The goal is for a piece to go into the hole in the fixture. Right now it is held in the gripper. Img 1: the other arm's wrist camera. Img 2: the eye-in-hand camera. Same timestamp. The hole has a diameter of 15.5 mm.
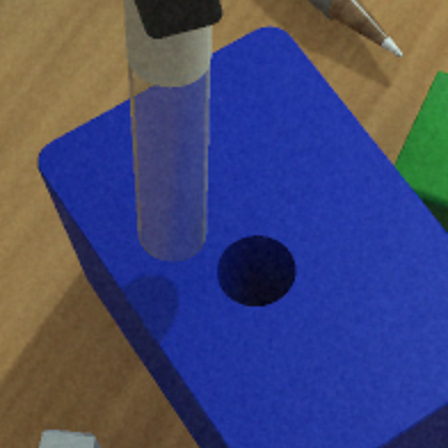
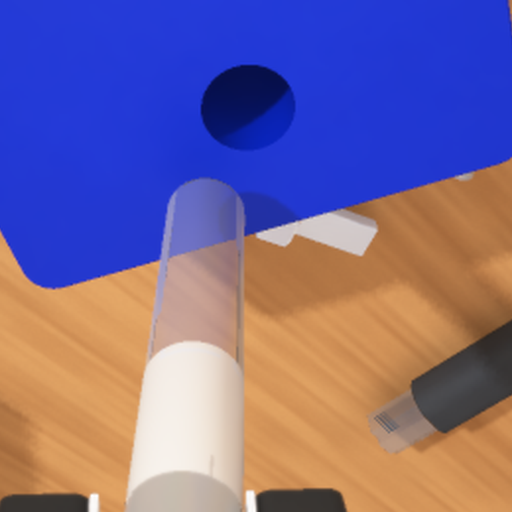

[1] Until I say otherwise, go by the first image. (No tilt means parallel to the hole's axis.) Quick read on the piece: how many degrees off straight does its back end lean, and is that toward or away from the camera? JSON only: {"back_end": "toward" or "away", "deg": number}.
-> {"back_end": "away", "deg": 4}
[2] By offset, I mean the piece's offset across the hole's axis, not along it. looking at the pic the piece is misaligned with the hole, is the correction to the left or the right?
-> to the right
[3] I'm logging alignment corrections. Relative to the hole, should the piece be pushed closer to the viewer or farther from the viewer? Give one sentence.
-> It should be pushed closer to the viewer.
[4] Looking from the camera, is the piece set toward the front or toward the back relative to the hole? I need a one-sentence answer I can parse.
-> It is set toward the back.
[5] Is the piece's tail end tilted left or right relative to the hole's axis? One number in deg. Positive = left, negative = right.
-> -8
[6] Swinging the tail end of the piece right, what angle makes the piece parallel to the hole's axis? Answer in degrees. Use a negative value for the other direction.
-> -8
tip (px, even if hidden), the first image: (172, 235)
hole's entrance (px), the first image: (256, 270)
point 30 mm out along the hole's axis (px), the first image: (244, 193)
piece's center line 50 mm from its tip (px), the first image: (169, 57)
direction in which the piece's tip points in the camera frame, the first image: [-0.13, 0.46, 0.88]
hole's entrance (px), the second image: (248, 108)
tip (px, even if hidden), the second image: (206, 211)
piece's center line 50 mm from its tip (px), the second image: (193, 381)
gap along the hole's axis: 8.8 mm
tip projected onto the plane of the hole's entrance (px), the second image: (204, 183)
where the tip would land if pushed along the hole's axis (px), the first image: (178, 256)
